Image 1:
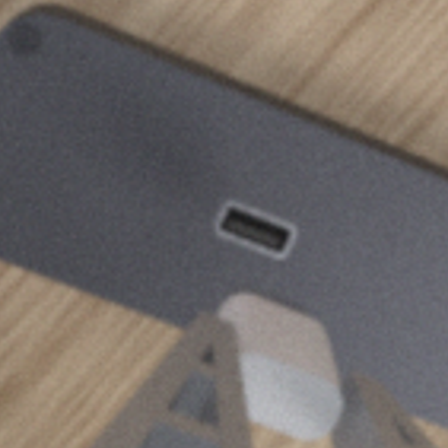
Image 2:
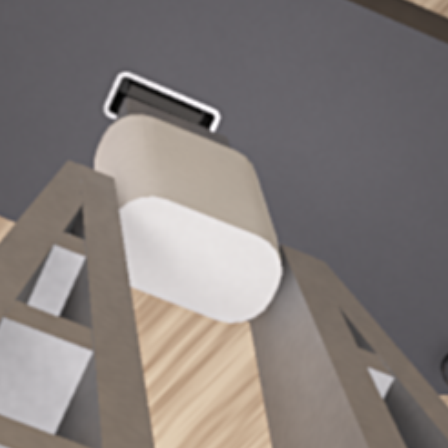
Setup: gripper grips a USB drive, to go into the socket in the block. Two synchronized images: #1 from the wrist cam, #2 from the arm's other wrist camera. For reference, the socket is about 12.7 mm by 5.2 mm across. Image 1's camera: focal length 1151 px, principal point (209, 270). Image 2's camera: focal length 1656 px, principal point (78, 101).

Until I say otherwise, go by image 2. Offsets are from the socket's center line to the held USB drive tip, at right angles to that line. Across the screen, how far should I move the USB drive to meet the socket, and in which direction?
0.9 mm to the left

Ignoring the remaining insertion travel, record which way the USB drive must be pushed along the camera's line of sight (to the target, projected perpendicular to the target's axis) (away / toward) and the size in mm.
Away, 5.0 mm

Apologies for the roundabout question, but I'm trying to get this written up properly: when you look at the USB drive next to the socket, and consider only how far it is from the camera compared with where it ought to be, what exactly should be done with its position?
Move it farther from the camera

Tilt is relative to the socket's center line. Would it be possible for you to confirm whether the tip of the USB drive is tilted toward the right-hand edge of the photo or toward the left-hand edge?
It is tilted toward the left-hand edge.

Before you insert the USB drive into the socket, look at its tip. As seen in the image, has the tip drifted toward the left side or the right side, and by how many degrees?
The left side, 3.5 degrees
